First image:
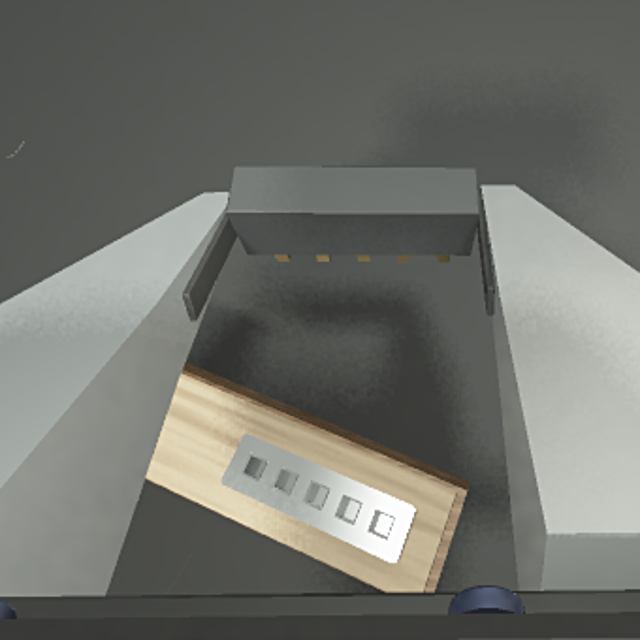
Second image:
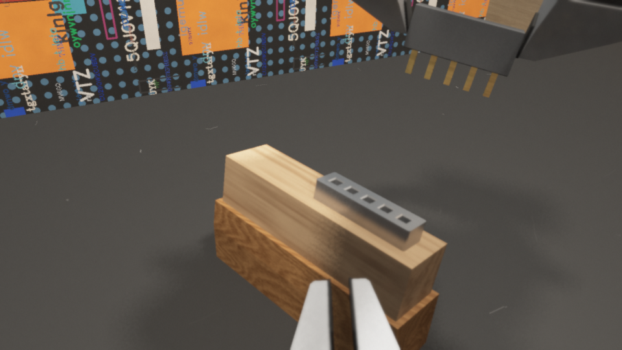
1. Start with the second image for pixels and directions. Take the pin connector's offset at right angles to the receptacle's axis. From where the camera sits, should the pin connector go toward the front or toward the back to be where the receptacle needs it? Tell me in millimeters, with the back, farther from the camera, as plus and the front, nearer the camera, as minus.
-40.0 mm
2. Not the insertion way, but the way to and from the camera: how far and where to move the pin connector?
40.0 mm closer to the camera
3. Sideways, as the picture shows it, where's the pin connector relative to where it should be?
Too far right
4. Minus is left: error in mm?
17.6 mm
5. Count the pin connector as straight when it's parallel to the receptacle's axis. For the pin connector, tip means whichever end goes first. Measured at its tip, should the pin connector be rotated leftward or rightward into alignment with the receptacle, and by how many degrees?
Rightward, 4°
